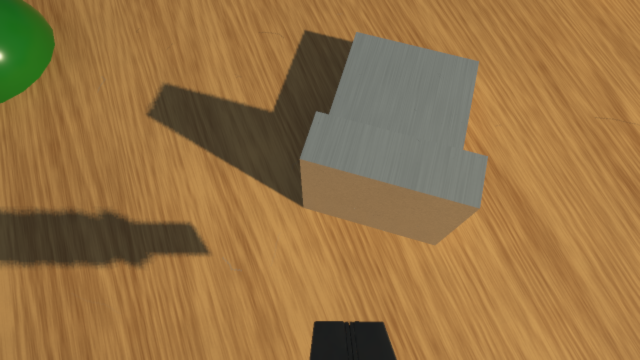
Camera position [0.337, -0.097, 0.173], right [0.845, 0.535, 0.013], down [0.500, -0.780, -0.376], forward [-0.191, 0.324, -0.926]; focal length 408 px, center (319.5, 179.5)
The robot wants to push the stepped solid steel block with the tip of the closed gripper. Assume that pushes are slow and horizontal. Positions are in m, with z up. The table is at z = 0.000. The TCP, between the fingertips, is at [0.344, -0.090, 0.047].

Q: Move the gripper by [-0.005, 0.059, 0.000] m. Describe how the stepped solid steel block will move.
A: It slides, and turns counterclockwise by about 15° (seen from above).

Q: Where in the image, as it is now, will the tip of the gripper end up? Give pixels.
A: [425, 170]

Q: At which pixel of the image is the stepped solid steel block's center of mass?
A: [391, 143]

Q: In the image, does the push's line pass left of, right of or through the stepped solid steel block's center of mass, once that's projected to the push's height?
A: Right of it

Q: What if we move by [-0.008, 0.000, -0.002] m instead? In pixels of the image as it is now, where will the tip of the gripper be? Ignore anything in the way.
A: [324, 320]
